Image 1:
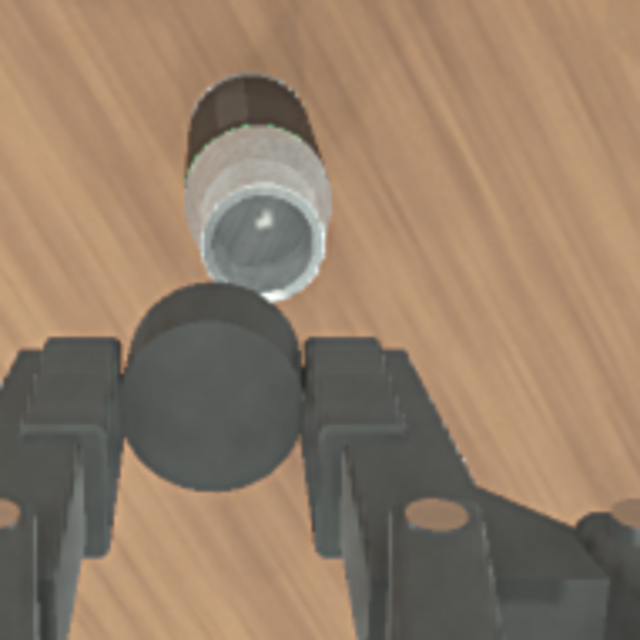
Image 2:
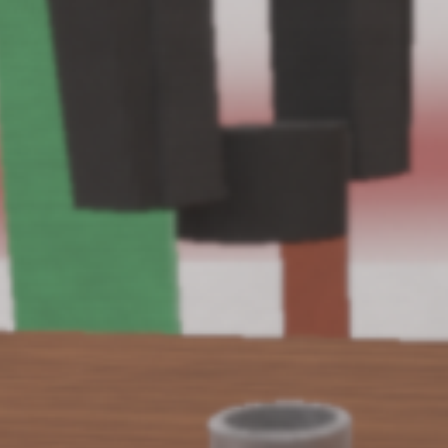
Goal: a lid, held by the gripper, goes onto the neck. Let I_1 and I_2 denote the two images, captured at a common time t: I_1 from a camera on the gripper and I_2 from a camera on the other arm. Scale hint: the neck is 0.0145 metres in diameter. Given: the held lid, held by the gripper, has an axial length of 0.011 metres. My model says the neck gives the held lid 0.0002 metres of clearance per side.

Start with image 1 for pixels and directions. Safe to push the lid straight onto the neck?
No. Tilt the lid's rear end 2° right, pivoting on its leading end. Move the lid 6.0 mm right and 7.2 mm towards the camera. Then push it straight on.
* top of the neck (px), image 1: [262, 244]
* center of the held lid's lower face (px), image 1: [215, 362]
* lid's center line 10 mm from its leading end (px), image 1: [211, 403]
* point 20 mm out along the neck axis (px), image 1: [269, 303]
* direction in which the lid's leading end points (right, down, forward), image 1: [0.04, -0.34, 0.94]
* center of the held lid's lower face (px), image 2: [261, 236]
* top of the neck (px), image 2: [280, 418]
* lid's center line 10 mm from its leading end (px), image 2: [259, 139]
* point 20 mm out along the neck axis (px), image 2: [273, 220]
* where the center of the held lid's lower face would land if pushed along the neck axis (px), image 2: [267, 397]
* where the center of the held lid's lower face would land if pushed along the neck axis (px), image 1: [214, 306]

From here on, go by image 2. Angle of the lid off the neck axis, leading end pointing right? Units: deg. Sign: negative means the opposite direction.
-1

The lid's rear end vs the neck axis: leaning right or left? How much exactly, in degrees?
1° right

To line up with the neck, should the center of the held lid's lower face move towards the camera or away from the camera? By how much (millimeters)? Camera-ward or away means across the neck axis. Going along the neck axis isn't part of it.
9.3 mm towards

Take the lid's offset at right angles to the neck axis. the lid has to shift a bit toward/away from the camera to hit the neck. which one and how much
toward, 9.3 mm
